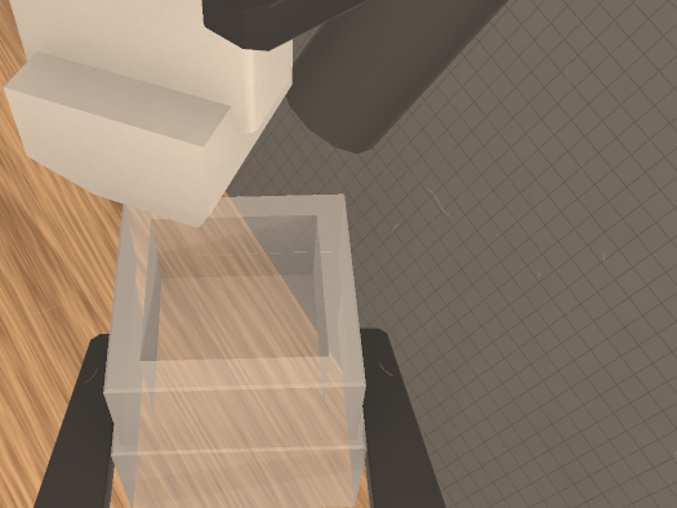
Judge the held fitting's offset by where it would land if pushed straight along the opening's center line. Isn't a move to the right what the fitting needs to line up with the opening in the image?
Yes

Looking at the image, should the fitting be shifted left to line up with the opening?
No

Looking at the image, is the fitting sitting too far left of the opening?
Yes

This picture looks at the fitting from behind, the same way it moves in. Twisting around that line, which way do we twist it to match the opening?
Counterclockwise.

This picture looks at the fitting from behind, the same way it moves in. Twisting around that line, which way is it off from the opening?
Clockwise.

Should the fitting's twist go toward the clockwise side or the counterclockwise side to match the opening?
counterclockwise

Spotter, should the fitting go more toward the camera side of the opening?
Yes

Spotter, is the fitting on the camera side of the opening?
No

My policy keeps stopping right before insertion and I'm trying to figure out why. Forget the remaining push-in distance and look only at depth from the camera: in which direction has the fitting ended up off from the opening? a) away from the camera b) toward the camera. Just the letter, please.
a
